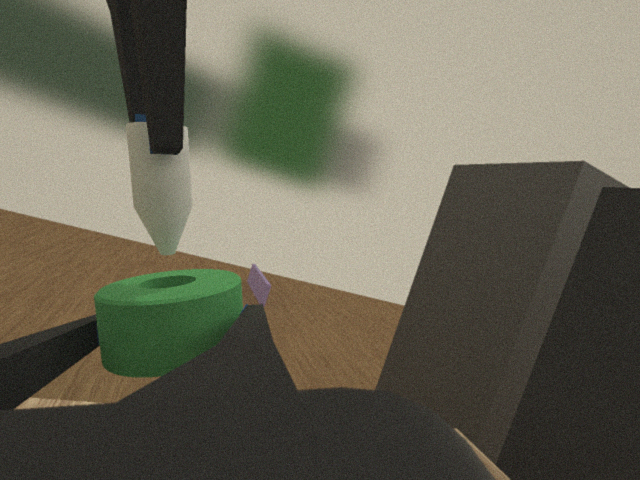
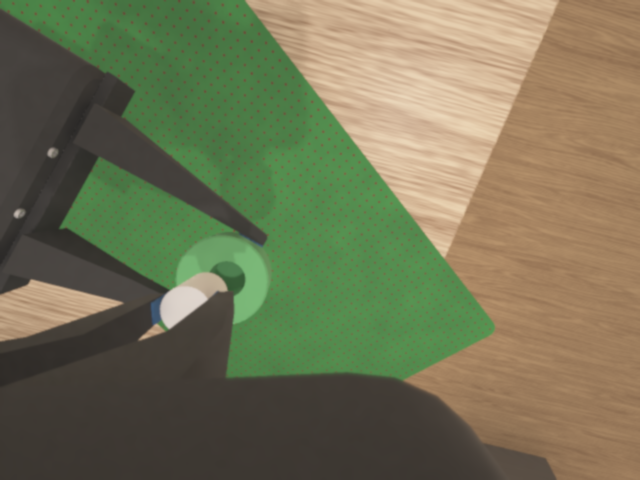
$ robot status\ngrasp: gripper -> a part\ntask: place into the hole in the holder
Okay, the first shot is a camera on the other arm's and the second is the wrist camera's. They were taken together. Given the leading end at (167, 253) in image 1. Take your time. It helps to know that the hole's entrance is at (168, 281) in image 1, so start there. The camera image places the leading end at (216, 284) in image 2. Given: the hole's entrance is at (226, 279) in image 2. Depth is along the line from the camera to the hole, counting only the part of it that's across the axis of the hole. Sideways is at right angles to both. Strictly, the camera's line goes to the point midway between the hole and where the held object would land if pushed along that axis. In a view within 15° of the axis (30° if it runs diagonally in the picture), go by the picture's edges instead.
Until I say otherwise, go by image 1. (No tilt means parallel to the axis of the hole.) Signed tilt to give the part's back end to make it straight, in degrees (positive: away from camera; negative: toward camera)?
+2°
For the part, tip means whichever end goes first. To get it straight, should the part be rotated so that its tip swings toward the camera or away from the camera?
Toward the camera
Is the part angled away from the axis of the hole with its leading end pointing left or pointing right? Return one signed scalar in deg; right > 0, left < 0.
-1
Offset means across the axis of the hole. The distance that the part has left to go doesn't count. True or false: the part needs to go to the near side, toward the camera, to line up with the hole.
False
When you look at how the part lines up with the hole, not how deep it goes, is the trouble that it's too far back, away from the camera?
No
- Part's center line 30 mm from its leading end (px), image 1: (161, 170)
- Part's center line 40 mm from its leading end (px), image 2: (189, 307)
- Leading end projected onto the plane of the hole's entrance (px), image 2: (220, 279)
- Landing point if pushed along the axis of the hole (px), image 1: (170, 283)
